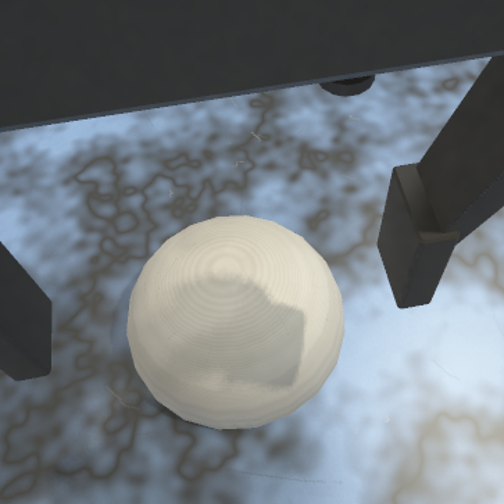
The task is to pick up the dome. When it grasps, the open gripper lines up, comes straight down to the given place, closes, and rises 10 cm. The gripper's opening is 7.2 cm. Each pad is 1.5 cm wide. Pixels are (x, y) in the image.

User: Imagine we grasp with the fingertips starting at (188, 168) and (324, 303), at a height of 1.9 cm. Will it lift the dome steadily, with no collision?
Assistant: No
